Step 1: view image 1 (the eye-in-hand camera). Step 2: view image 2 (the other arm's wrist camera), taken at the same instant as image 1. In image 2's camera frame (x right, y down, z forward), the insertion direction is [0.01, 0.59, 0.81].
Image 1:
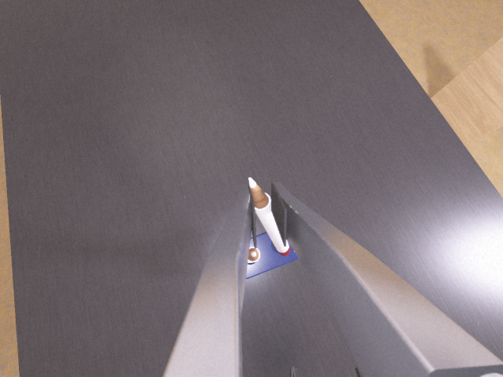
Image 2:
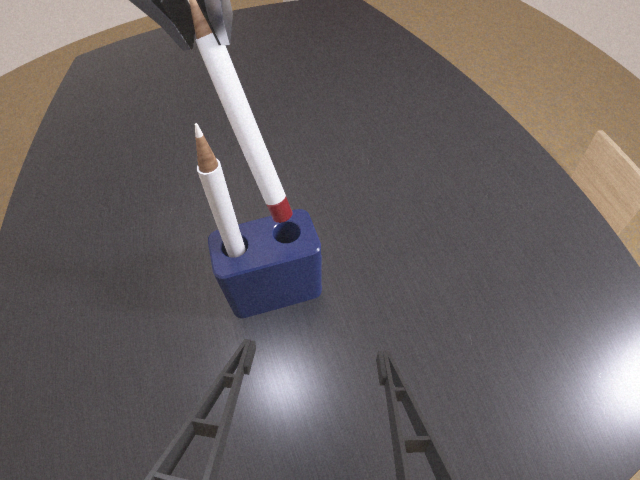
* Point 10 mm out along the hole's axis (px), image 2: [285, 222]
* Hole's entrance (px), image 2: [286, 231]
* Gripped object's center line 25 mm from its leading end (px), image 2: [268, 182]
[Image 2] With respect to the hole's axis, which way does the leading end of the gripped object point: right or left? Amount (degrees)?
13.0 degrees right
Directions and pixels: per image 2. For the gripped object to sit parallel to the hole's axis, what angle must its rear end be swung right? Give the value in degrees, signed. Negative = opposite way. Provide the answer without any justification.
13.0
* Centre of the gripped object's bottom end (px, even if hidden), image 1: [284, 250]
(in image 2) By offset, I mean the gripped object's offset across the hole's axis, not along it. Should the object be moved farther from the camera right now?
Yes
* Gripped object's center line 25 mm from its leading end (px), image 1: [280, 242]
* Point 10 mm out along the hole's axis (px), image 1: [280, 243]
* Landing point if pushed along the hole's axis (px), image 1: [280, 250]
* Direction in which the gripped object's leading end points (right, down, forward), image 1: [0.27, 0.50, 0.83]
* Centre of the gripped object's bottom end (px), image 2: [283, 217]
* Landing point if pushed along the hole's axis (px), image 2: [286, 240]
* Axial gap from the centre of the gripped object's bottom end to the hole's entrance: 23.6 mm
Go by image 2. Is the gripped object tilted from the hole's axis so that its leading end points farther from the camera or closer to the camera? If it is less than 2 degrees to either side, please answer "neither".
Closer
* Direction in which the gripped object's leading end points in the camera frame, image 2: [0.28, 0.74, 0.61]
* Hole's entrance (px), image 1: [279, 244]
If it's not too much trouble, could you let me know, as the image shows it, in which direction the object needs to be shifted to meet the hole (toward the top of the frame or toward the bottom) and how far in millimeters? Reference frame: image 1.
Toward the top of the frame, 7.1 mm
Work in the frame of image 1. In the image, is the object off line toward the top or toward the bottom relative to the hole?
Toward the bottom
